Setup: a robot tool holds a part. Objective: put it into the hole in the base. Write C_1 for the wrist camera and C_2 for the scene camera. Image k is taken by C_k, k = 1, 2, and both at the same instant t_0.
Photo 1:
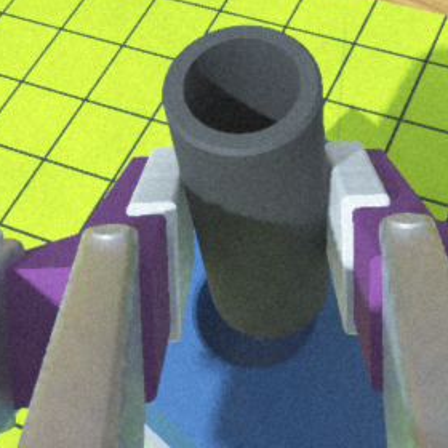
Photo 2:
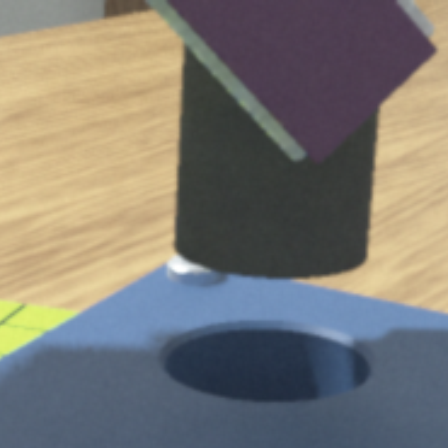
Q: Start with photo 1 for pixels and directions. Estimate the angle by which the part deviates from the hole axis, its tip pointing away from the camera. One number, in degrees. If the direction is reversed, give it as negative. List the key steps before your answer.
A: Tip at [269, 281]
50 mm back along its center line: [249, 138]
If it were straight, that would be at [268, 149]
The difference has a component of 11.7 px away from the camera
At about 5.77 px/mm, that's 11.7 / 5.77 = 2.0 mm
Its rear end leans asin(2.0 / 50) = 2° that way, so its tip points towards the camera
Answer: -2
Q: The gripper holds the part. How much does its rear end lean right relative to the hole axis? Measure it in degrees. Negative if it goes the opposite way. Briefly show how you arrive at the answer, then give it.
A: Tip at [269, 281]
50 mm back along its center line: [249, 138]
If it were straight, that would be at [268, 149]
The difference has a component of 18.5 px left
At about 6.67 px/mm, that's 18.5 / 6.67 = 2.8 mm
Its rear end leans asin(2.8 / 50) = 3° that way, so its tip points right
Answer: -3
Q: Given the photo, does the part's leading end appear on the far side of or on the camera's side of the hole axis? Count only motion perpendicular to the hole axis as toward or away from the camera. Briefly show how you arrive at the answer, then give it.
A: Photo 1: tip at [269, 281], hole at [256, 306]
Photo 2: tip at [270, 251], hole at [267, 359]
Let g be the gap along the axis, d the offset away from photo 1's camera, and s the offset to the right in photo 1
s ≈ 2.7 mm
In photo 1 it looks 4.5 mm out along the axis: 0.37 g + 0.93 d - 0.02 s = 4.5
In photo 2 it looks 12.6 mm out along the axis: 0.93 g + 0.1 d - 0.36 s = 12.6
Solving: g = 14.7 mm, d = -0.9 mm
Answer: Camera's side
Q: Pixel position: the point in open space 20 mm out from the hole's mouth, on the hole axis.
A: [255, 265]
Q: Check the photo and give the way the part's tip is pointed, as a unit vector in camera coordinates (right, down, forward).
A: [0.03, 0.60, 0.80]
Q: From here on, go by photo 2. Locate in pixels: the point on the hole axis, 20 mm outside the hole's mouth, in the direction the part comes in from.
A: [274, 199]
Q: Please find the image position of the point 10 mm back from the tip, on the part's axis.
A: [276, 166]
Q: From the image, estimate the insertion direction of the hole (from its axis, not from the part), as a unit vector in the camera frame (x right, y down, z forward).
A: [-0.01, 0.87, 0.50]
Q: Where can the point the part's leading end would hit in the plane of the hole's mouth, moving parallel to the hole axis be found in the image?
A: [265, 368]
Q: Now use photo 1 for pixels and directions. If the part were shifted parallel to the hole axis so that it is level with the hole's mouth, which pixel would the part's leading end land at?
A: [270, 310]
